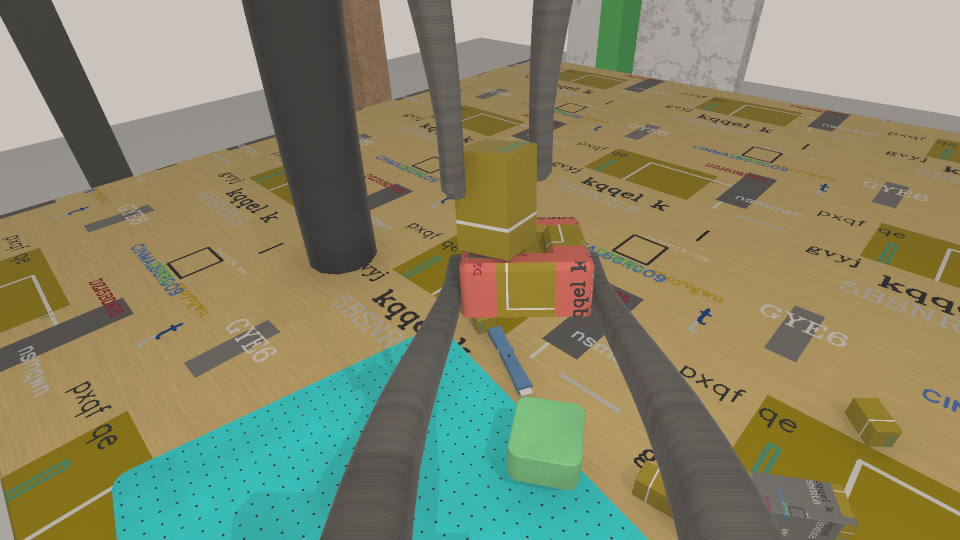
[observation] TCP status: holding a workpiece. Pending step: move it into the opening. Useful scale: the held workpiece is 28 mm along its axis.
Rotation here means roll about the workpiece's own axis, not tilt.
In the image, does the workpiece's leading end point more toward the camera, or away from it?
away

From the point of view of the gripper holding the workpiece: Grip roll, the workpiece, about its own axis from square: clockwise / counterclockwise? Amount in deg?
counterclockwise, 29°

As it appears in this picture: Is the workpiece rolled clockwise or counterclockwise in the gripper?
counterclockwise

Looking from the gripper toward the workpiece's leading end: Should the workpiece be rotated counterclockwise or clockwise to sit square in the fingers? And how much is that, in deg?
clockwise, 29°

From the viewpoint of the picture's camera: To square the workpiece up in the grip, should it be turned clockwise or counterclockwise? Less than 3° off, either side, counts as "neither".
clockwise
